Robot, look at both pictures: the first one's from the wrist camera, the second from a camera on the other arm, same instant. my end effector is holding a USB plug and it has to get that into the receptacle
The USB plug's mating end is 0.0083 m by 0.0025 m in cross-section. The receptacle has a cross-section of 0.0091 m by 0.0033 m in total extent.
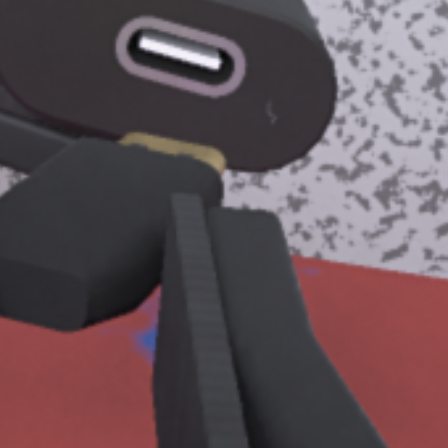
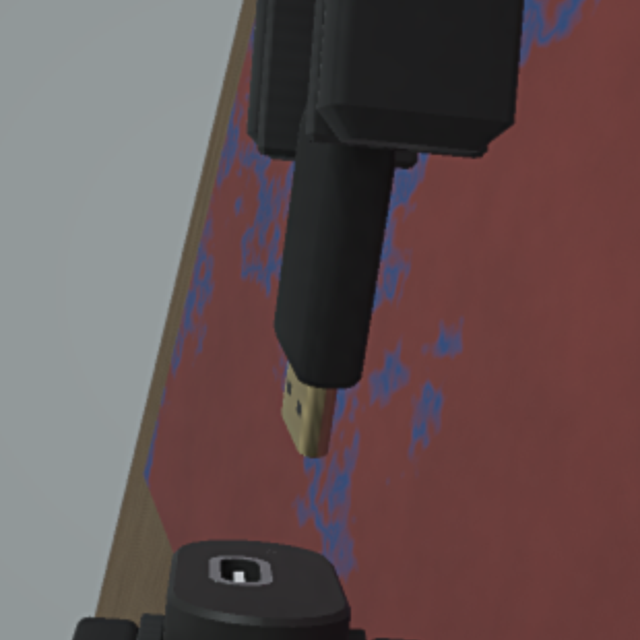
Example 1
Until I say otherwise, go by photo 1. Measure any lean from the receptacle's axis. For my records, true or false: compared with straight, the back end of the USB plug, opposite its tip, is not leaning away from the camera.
True
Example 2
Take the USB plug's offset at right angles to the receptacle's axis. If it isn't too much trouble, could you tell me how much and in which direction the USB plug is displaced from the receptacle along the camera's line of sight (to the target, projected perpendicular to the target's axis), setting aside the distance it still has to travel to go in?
3.8 mm away from the camera
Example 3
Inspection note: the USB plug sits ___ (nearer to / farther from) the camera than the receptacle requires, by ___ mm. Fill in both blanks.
Farther from, 3.8 mm
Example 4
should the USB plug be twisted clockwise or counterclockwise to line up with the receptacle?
clockwise
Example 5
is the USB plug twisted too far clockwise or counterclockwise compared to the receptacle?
counterclockwise
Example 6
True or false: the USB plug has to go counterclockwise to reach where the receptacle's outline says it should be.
False.
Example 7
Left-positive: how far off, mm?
1.9 mm
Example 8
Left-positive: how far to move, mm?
-1.9 mm
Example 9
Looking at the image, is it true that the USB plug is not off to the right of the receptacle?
Yes
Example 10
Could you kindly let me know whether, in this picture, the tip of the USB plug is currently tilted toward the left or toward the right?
The tip is tilted toward the right.
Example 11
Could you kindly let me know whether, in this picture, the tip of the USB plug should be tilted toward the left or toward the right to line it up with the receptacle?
The tip should be tilted toward the left.
